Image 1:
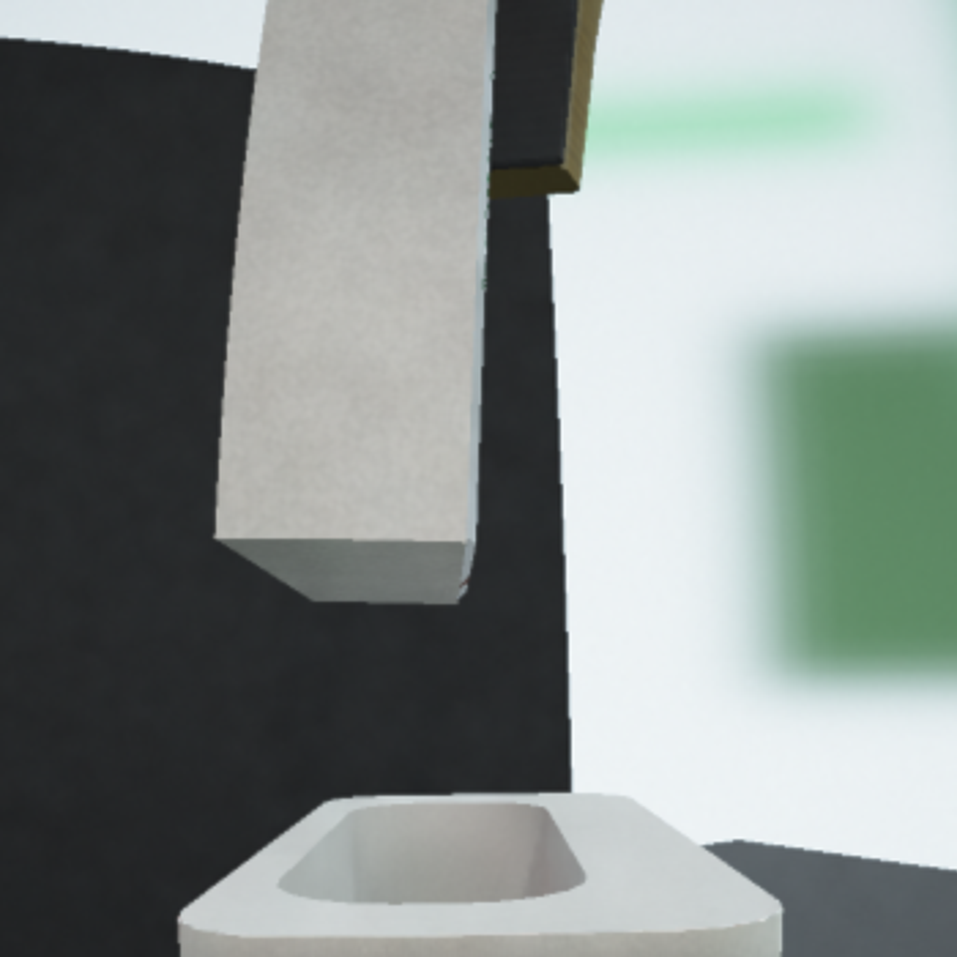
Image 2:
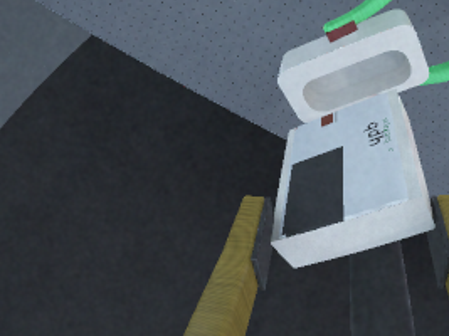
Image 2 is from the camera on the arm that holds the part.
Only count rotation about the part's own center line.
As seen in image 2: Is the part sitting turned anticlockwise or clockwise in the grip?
anticlockwise
